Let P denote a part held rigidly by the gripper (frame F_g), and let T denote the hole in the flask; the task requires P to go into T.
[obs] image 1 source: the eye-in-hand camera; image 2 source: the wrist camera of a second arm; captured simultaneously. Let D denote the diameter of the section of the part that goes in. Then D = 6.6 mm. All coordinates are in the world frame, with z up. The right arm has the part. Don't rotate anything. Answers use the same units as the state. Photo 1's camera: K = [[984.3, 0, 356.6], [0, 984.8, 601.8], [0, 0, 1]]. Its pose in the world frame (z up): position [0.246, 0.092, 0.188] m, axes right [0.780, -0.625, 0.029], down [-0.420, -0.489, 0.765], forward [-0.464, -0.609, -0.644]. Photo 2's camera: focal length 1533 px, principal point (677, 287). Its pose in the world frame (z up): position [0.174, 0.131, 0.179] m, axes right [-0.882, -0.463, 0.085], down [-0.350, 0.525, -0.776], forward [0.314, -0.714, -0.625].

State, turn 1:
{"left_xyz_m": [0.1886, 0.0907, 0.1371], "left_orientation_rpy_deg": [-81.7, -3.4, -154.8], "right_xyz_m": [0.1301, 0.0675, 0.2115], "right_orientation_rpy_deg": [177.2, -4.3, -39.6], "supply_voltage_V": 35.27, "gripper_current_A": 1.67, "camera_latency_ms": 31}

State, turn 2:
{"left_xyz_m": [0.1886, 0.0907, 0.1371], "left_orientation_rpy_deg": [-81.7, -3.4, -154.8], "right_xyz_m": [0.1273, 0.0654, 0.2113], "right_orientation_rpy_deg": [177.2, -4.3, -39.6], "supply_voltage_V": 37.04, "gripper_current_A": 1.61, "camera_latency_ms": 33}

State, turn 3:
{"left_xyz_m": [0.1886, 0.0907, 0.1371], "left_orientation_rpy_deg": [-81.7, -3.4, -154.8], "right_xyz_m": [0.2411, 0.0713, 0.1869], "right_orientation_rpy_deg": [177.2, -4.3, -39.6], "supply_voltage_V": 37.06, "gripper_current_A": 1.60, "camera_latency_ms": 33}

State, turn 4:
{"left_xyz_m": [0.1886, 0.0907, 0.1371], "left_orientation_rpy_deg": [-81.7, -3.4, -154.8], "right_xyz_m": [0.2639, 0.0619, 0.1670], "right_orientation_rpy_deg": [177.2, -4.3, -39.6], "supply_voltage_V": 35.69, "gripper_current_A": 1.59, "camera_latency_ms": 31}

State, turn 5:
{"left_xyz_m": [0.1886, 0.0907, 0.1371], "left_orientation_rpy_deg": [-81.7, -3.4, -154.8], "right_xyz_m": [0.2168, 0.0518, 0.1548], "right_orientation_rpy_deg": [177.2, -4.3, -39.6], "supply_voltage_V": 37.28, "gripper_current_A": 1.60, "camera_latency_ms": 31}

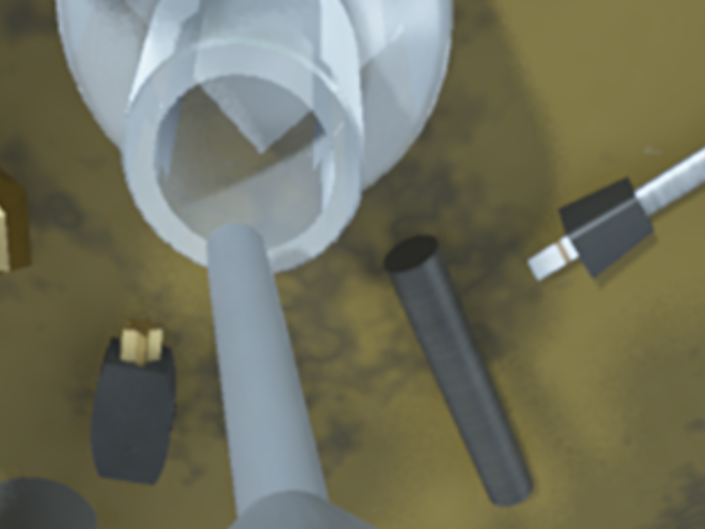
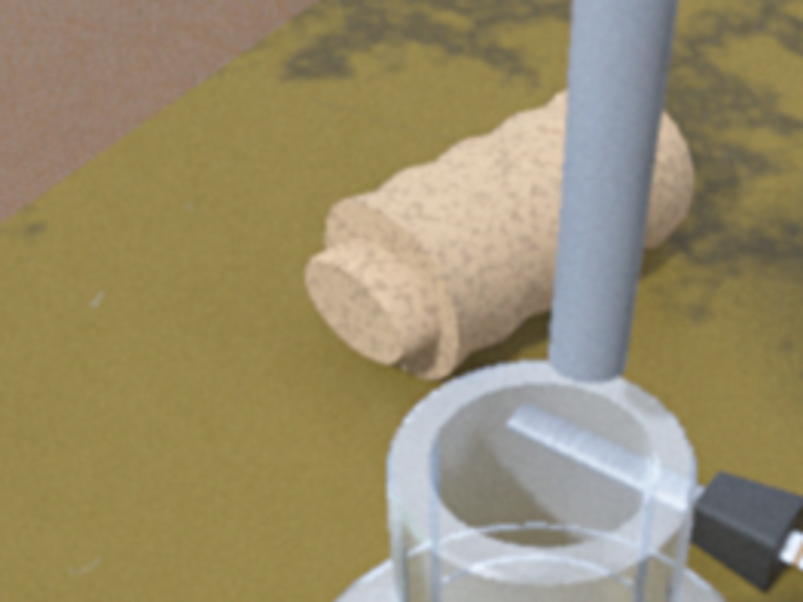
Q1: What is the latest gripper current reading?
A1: 1.60 A
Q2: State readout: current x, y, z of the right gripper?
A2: [0.2168, 0.0518, 0.1548]
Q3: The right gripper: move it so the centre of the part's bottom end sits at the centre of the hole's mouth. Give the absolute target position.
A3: [0.2189, 0.0535, 0.1457]
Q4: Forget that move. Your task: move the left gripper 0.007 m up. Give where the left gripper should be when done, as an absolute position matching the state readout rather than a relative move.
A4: [0.1886, 0.0907, 0.1441]
